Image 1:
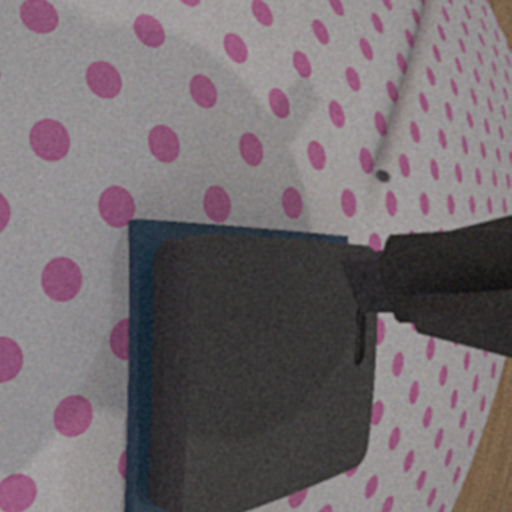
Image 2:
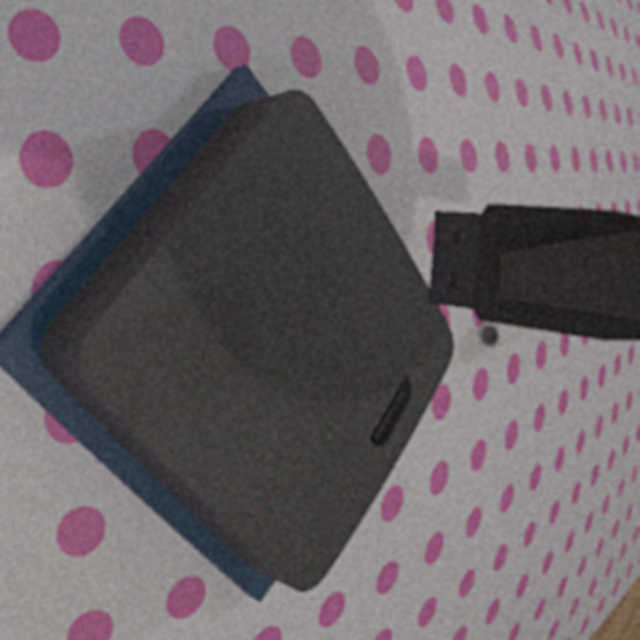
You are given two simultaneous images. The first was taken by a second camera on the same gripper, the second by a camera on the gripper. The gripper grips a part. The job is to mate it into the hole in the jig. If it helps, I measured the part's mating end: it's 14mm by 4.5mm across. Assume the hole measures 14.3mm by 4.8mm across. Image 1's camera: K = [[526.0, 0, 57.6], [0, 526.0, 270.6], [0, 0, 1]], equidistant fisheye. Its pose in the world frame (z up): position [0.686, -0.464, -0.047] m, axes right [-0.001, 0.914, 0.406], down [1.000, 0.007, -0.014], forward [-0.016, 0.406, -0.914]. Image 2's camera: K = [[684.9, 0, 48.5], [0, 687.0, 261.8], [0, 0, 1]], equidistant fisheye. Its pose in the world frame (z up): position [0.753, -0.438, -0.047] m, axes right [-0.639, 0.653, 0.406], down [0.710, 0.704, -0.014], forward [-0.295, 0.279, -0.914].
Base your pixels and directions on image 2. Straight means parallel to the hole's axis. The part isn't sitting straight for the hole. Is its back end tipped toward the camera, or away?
Away
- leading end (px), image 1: [353, 279]
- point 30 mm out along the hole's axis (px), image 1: [467, 345]
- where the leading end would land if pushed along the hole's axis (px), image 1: [302, 280]
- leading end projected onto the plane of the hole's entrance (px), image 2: [371, 258]
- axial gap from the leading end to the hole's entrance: 13.7 mm
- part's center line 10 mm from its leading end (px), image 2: [494, 262]
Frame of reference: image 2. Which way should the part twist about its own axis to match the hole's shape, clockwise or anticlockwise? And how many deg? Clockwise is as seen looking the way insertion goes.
clockwise, 44 degrees
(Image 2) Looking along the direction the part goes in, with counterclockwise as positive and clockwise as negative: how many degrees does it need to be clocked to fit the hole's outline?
-44°
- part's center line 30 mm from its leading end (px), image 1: [496, 278]
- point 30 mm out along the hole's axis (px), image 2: [540, 439]
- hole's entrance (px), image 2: [393, 413]
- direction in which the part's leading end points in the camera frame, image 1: [-0.54, 0.02, 0.84]
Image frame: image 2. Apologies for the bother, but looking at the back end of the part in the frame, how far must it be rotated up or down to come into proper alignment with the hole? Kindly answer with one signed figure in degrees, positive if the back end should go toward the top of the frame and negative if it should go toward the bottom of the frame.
+5°
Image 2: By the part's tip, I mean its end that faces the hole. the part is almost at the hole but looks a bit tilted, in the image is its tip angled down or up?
its tip is angled up.
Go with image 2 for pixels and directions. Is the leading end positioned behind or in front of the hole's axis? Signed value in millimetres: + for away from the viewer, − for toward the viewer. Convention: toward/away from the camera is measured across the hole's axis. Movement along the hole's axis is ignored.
-10.6
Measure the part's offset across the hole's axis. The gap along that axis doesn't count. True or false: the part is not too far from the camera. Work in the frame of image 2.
True
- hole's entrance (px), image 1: [360, 336]
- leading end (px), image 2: [437, 256]
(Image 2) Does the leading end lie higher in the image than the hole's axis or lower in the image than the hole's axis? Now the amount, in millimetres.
higher, 26.2 mm
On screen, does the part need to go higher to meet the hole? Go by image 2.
No
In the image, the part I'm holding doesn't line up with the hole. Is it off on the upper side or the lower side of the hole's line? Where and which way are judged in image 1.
upper
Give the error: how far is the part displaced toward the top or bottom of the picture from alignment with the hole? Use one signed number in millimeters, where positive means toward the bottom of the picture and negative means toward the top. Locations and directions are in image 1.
-12.5 mm
